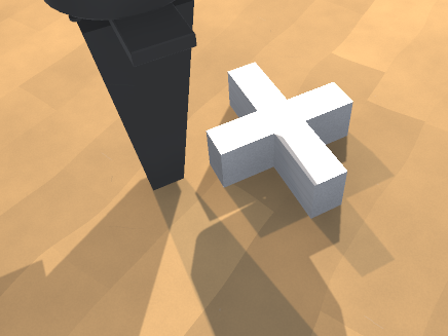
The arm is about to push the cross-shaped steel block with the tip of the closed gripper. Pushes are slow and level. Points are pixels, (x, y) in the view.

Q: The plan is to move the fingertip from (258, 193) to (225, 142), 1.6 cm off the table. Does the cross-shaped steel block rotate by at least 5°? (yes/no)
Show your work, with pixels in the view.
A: In the view, it goes mostly up.
The center of mass is at (280, 133).
The push's line passes left of the center of mass.
Pushing up, left of the center of mass, turns it clockwise.
Answer: yes
